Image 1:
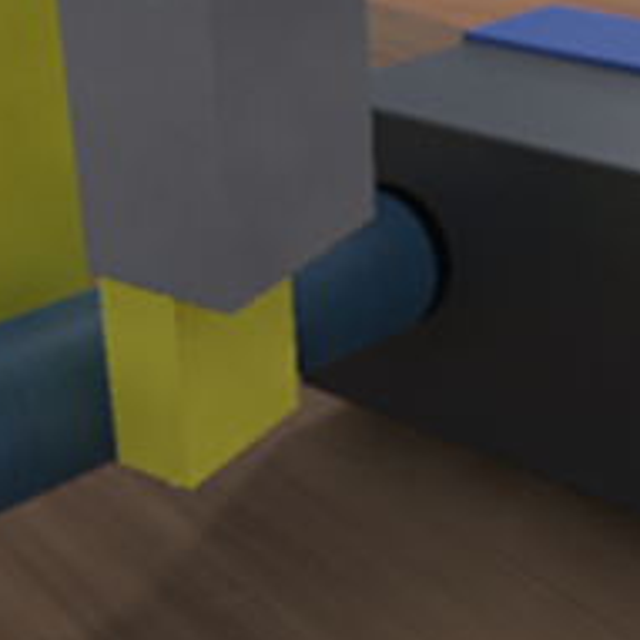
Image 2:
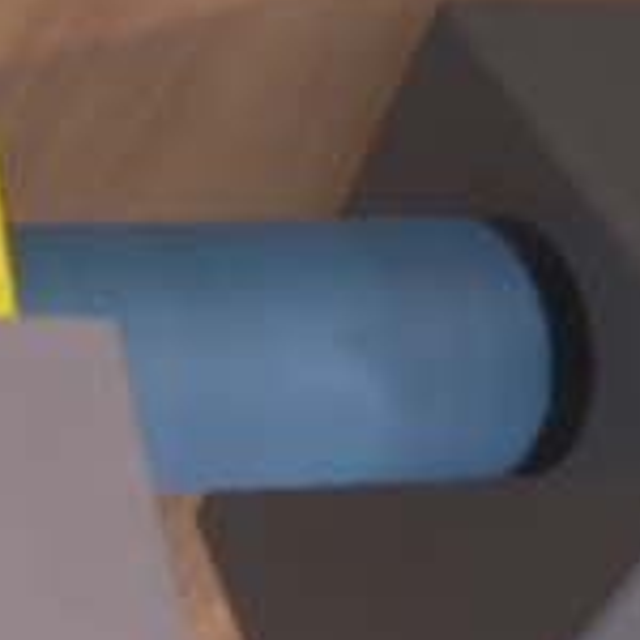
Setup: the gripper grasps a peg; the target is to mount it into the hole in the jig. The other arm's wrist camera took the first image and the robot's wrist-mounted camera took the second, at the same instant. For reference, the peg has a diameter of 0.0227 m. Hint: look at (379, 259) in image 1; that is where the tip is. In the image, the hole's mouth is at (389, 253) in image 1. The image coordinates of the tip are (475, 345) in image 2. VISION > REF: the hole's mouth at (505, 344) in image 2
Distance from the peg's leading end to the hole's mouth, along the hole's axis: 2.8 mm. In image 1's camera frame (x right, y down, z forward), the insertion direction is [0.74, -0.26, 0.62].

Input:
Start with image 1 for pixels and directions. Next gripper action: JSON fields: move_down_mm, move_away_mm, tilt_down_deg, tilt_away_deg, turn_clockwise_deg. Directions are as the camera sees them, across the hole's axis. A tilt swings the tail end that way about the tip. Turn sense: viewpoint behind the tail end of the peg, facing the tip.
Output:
{"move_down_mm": -0.2, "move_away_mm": 0.0, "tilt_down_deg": 0, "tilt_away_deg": 0, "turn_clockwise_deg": 0}
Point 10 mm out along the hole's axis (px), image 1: (349, 270)
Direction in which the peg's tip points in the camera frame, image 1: [0.74, -0.26, 0.63]
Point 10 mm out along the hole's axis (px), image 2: (401, 347)
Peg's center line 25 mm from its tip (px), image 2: (211, 352)
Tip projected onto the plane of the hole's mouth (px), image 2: (504, 344)
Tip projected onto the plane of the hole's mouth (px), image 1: (390, 254)
